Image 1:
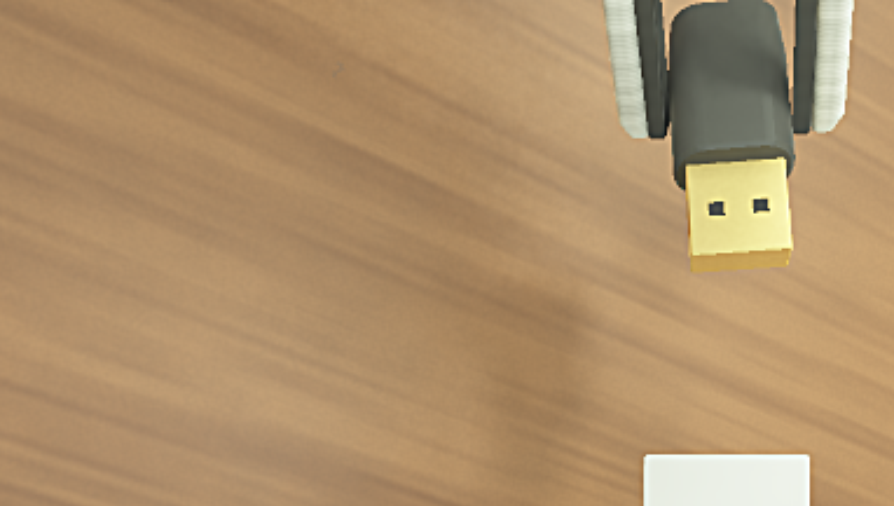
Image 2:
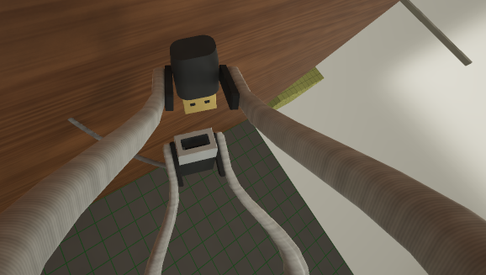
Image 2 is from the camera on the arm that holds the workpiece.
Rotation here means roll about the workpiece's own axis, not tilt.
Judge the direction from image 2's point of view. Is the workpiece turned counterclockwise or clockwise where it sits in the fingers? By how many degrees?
Counterclockwise, 7 degrees
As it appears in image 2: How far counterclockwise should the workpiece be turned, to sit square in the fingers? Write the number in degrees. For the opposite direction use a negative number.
-7
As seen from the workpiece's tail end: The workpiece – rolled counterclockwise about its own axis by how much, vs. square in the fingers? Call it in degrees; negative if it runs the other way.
7
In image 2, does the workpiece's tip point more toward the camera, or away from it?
Away
